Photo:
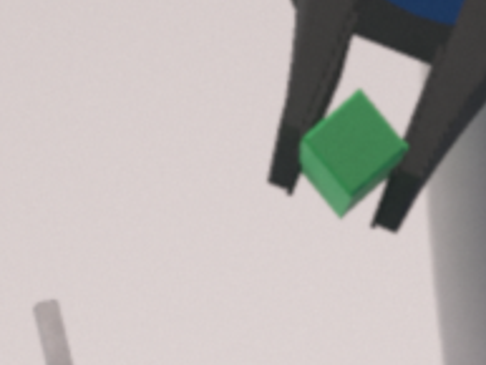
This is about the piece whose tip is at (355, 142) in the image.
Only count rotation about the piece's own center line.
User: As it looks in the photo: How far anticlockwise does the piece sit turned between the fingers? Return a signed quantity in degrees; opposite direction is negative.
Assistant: -28
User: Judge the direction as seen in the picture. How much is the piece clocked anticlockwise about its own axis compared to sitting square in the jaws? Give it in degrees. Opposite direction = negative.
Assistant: -28
